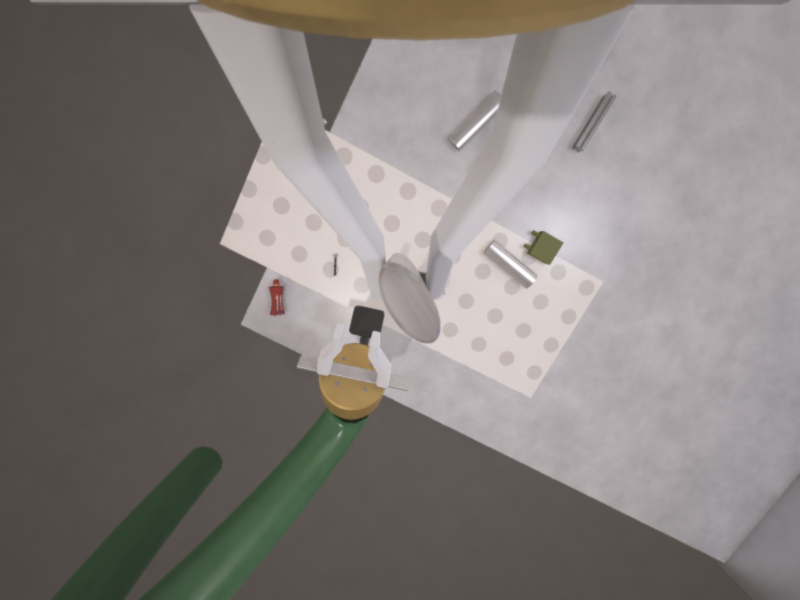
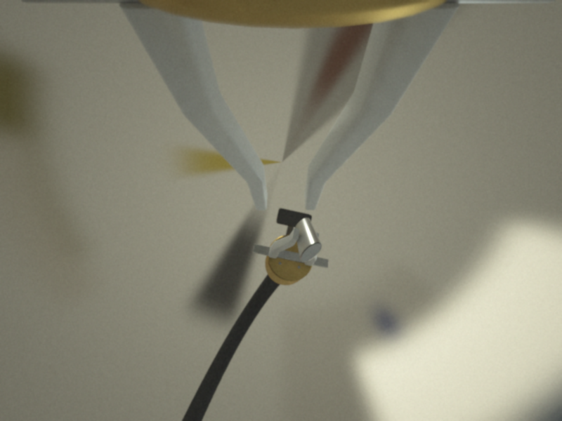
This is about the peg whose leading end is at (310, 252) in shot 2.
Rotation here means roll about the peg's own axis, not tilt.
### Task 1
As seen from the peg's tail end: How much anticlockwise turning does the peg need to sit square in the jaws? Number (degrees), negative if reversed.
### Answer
-31
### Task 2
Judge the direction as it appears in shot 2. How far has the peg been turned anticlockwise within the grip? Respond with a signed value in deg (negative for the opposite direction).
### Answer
-31
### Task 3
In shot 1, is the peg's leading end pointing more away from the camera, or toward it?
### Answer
away
